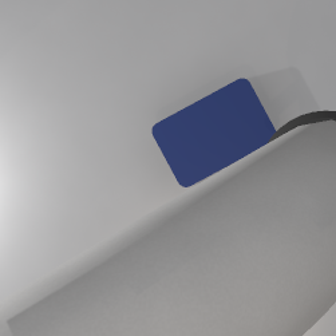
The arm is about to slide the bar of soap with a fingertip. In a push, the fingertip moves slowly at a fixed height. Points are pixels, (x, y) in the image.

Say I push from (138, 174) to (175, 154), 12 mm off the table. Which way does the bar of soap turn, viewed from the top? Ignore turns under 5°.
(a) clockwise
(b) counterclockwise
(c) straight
c
